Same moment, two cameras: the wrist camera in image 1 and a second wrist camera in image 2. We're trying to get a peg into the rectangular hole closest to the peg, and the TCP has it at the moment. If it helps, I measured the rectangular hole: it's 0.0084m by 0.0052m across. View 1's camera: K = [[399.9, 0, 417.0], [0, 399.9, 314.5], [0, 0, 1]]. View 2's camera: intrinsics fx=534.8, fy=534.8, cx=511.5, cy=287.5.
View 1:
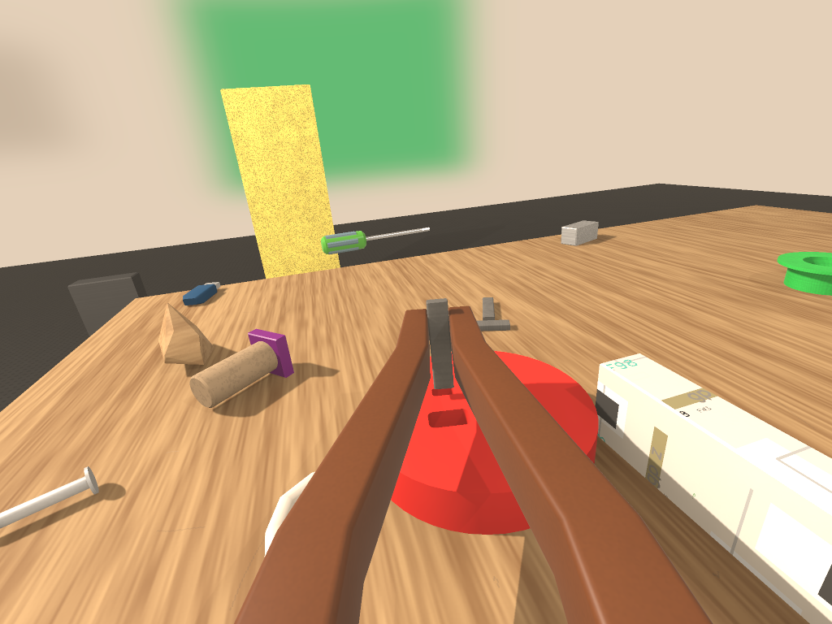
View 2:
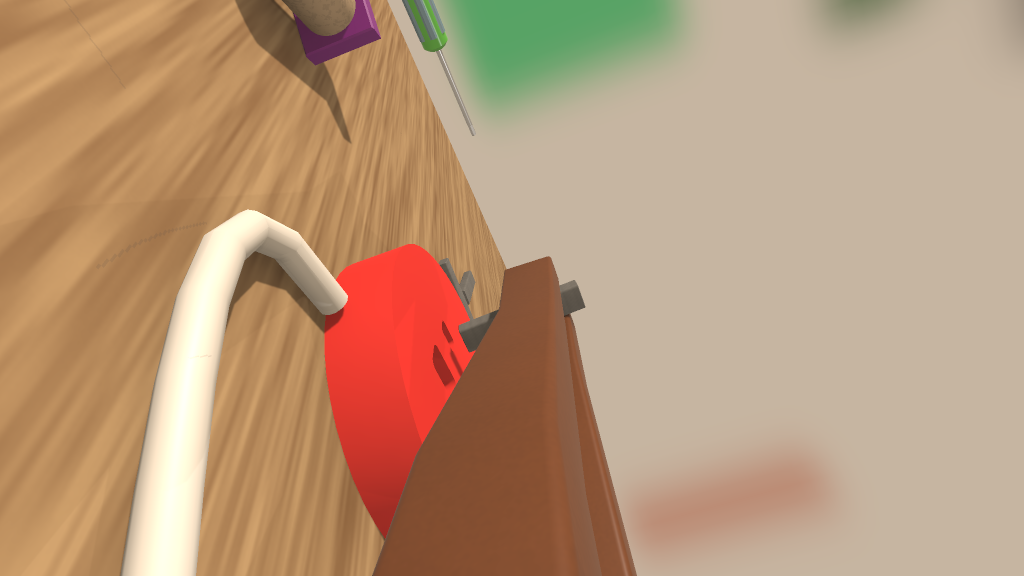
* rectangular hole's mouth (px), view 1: (442, 391)
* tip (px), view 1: (443, 386)
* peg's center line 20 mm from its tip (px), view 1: (439, 336)
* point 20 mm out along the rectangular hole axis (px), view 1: (439, 345)
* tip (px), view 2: (463, 338)
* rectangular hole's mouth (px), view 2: (448, 336)
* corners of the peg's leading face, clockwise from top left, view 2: (458, 324), (468, 346), (469, 353), (458, 331)
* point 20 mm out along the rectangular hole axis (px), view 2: (517, 313)
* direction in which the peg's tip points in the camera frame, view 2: [-0.93, 0.37, 0.04]
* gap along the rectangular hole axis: 0.0046 m
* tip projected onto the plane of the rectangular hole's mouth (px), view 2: (447, 344)
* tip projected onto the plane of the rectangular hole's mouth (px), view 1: (444, 396)

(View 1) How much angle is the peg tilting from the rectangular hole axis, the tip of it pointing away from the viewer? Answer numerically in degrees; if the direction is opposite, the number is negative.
-5

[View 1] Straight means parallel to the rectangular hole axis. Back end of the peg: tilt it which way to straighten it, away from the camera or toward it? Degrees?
Toward the camera, 5°

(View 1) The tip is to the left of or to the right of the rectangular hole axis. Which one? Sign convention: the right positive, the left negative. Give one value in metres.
0.0005

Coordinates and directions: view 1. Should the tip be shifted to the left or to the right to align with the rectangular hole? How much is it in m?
0.0005 m left

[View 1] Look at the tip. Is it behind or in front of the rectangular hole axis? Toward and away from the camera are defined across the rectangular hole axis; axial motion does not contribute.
in front

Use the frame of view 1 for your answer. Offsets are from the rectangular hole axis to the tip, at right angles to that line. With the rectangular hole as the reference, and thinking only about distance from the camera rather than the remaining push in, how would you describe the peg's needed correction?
Further from the camera
